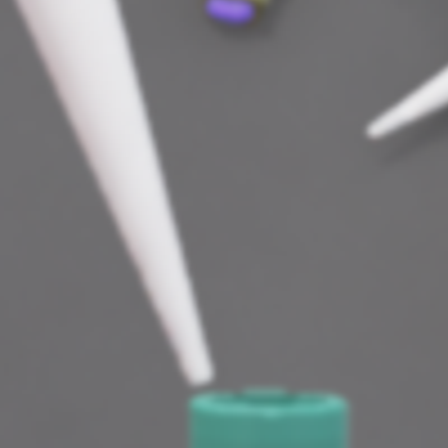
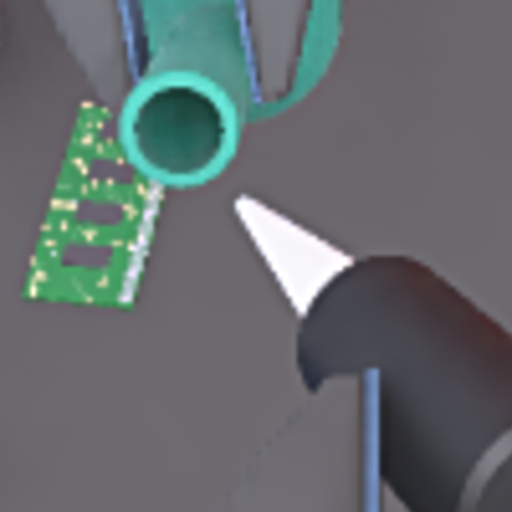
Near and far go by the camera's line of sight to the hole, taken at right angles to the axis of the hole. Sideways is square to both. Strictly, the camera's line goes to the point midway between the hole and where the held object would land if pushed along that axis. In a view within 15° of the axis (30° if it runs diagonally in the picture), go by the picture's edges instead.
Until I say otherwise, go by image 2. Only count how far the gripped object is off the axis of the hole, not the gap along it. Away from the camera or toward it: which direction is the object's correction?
Toward the camera.

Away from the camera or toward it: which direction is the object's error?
Away from the camera.

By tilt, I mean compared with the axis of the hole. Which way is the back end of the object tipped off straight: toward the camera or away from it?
The back end is tipped toward the camera.

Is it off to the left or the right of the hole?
right

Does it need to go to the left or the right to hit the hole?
left

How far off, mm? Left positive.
-11.6 mm

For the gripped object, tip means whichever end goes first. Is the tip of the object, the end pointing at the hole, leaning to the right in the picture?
No
